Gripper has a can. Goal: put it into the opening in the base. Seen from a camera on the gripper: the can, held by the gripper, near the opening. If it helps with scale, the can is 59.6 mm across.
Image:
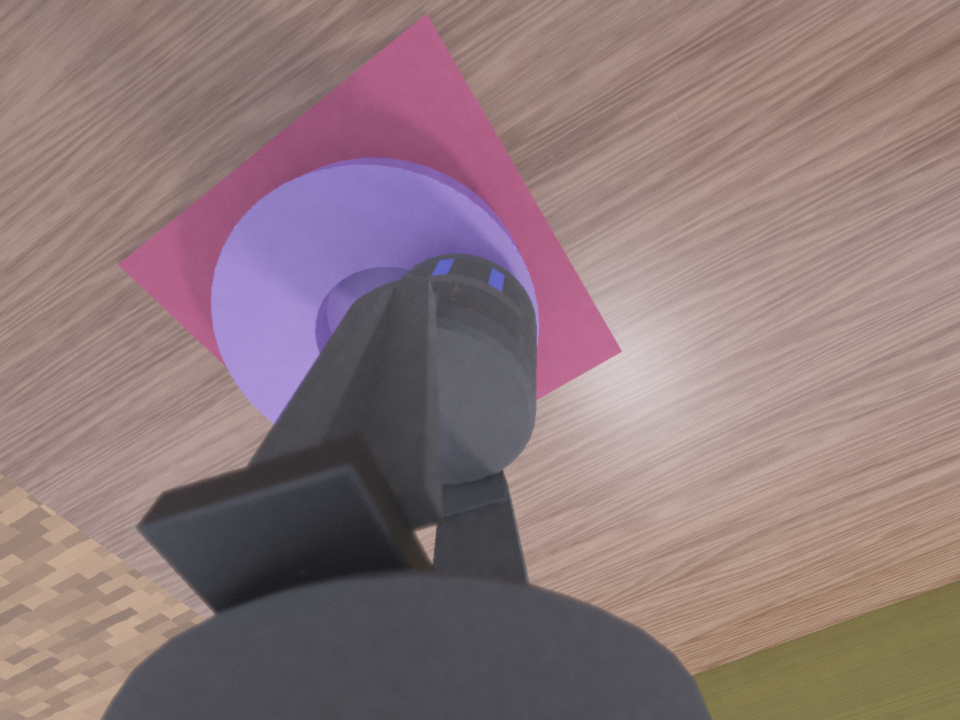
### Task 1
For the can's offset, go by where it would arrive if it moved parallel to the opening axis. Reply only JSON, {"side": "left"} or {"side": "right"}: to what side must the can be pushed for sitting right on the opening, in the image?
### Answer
{"side": "left"}

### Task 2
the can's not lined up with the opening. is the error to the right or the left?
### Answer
to the right

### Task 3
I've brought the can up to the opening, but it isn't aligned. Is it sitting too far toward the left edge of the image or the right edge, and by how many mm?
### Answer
The right edge, 27 mm

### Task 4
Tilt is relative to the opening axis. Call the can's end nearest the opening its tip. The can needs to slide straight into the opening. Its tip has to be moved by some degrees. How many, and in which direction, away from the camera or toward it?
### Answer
3 degrees, away from the camera.

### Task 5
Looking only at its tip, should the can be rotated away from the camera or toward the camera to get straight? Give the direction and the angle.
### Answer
Away from the camera, 3°

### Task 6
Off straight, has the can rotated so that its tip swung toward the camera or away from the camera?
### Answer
Toward the camera

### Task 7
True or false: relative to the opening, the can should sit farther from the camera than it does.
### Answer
True

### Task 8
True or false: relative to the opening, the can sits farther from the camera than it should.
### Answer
False

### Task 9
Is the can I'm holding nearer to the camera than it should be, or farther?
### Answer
It's nearer than it should be.

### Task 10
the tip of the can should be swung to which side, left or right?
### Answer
left

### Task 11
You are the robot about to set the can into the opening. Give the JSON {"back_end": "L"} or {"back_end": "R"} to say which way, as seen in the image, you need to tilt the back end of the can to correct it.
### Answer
{"back_end": "R"}
